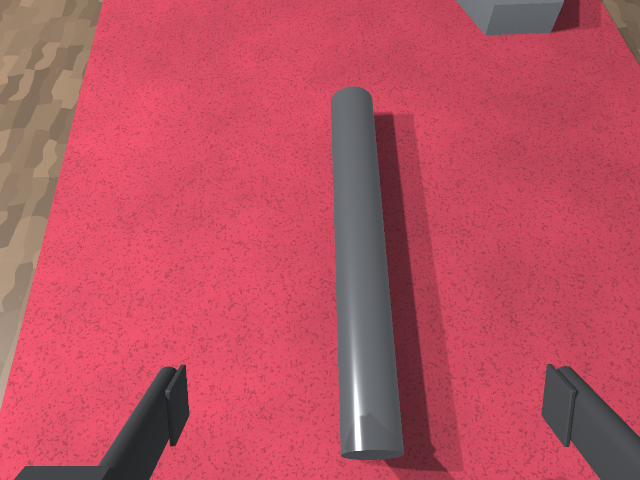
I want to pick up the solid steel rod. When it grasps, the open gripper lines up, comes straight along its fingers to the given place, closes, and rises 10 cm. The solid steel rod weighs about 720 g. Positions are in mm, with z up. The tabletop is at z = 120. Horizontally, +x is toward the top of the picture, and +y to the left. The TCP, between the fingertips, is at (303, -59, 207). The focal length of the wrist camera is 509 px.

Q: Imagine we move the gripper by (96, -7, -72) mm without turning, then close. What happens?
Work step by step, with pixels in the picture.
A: Open fingertips: (262, 233) and (460, 232)
Their height above the table: 15 mm
Way in: clear.
The fingers overlap it by 21 mm from their tips.
Width at the pads: 24 mm
Once gripped, the pads press on it head-on.
Weight: about 720 g
Center of mass: (359, 243)
The pads can hold that.
Answer: It's held firmly, and lifts cleanly.

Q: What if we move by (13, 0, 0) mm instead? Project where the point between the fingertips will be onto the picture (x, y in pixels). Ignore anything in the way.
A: (363, 345)

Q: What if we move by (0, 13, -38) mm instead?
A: (317, 420)

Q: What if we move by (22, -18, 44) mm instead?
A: (455, 236)

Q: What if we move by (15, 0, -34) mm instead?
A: (356, 373)

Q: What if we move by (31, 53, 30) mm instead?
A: (158, 234)

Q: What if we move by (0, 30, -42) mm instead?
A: (269, 423)
